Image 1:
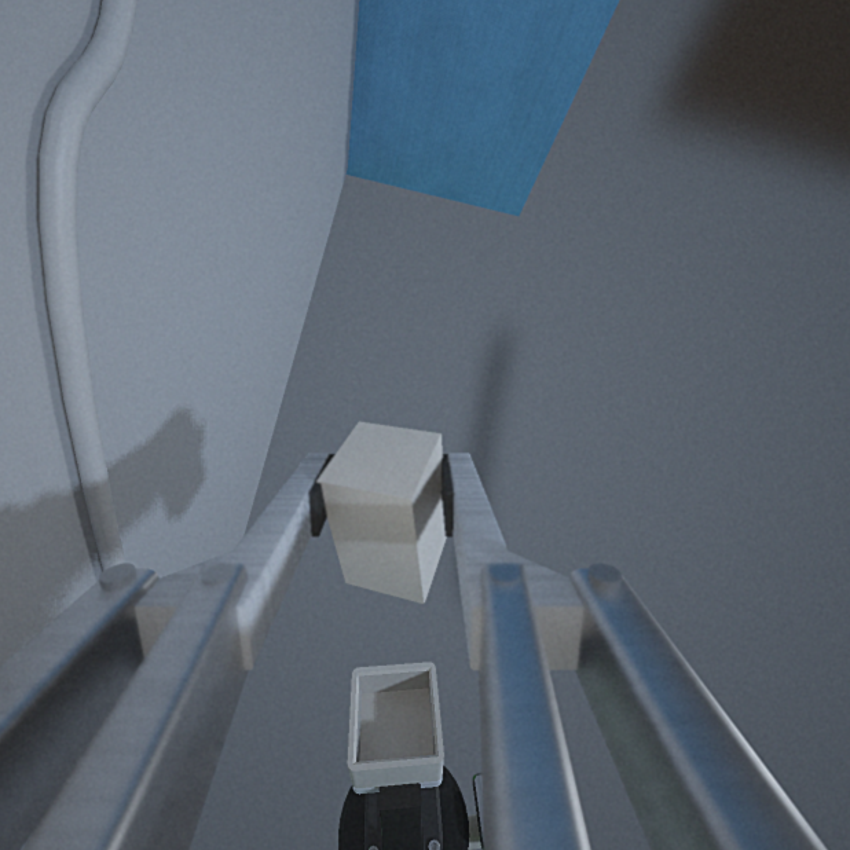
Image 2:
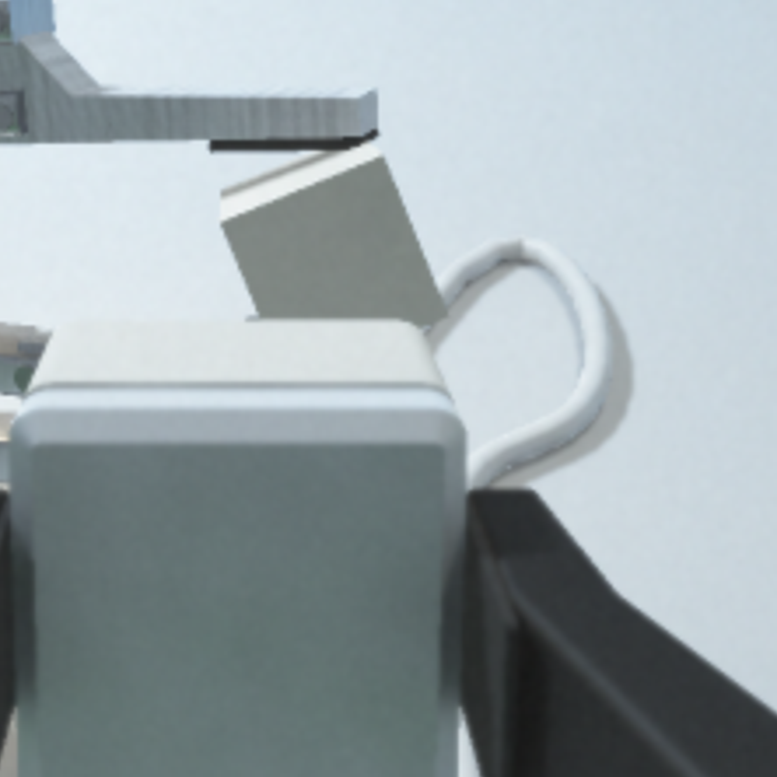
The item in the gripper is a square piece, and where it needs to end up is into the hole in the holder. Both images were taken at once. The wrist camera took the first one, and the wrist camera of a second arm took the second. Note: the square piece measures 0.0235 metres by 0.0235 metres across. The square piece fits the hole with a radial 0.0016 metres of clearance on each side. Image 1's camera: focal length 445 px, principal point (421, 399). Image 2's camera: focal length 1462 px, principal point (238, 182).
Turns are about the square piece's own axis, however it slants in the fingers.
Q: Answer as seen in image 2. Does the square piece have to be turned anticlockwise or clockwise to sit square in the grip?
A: Clockwise
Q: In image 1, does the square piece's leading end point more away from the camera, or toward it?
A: Away
